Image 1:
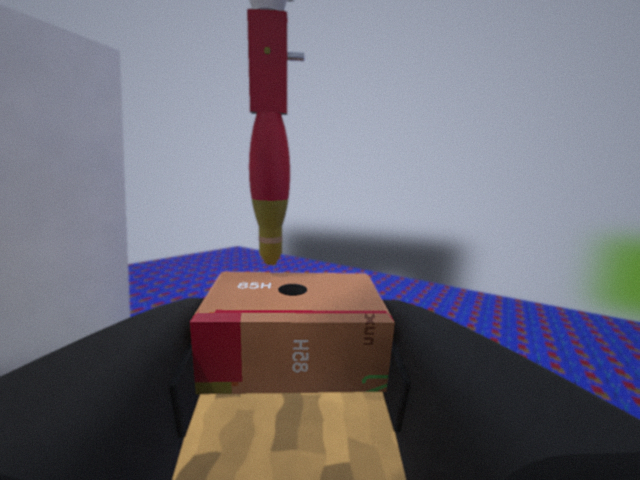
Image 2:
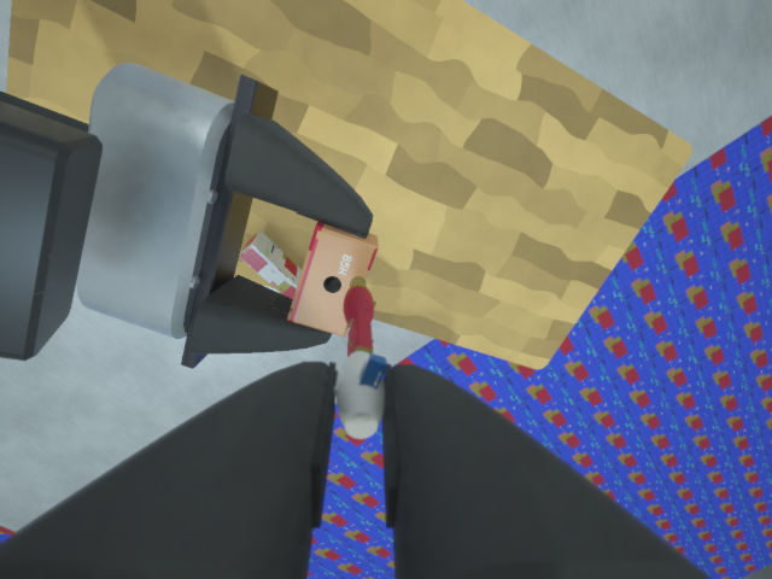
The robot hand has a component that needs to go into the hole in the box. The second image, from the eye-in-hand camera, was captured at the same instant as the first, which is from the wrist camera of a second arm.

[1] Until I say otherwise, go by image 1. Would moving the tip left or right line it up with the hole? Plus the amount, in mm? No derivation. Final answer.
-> right, 5.3 mm
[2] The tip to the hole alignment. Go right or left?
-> right
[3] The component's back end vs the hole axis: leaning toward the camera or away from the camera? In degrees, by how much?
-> away, 1 deg
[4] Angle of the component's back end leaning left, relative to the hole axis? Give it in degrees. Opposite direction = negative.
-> 1
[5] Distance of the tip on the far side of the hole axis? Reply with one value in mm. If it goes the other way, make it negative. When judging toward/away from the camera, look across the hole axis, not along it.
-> 8.6
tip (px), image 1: [270, 263]
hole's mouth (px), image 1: [292, 289]
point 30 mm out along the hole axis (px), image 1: [295, 156]
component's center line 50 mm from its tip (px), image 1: [268, 42]
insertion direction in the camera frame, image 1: [-0.04, 0.96, 0.27]
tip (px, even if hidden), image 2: [358, 281]
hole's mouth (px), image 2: [332, 284]
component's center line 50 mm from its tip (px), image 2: [359, 350]
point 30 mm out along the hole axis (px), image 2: [324, 319]
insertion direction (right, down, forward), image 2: [-0.05, -0.37, 0.93]
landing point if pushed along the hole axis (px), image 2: [358, 278]
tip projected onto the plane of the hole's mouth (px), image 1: [270, 275]
